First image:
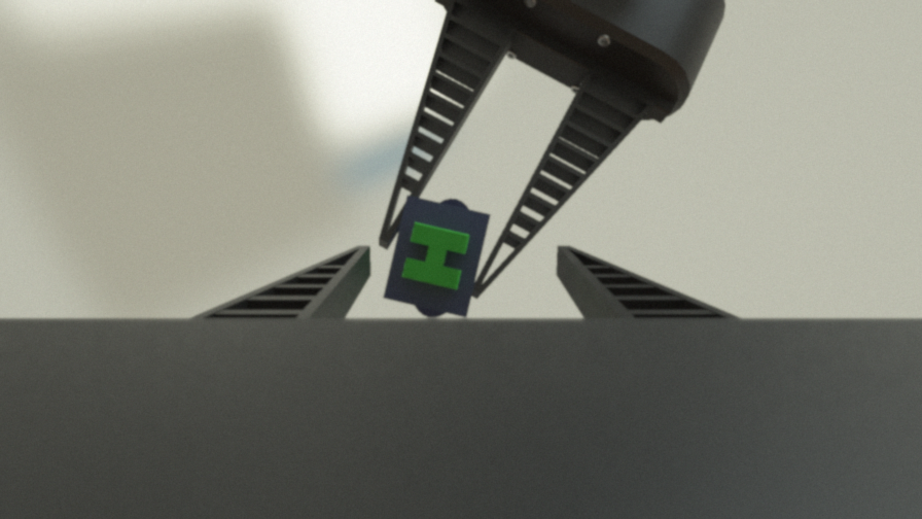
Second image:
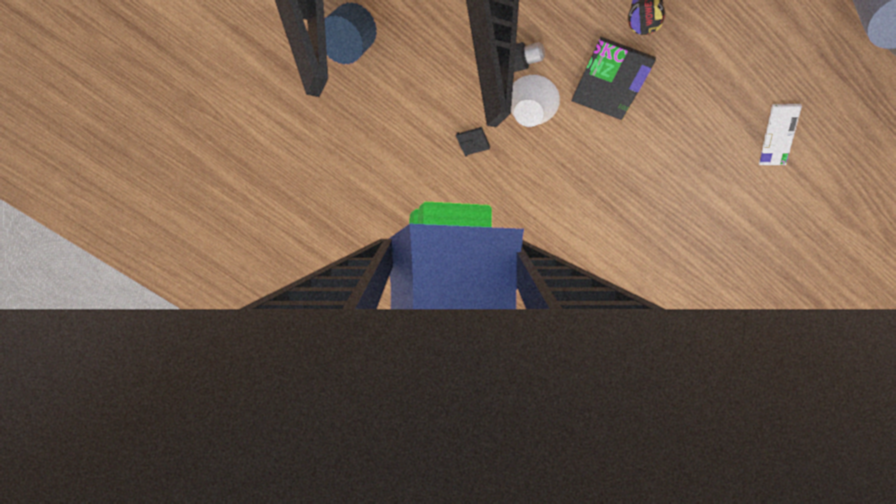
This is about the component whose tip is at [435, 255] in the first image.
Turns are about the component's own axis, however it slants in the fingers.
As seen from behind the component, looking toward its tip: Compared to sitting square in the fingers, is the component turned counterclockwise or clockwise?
clockwise

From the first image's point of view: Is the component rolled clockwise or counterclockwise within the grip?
counterclockwise
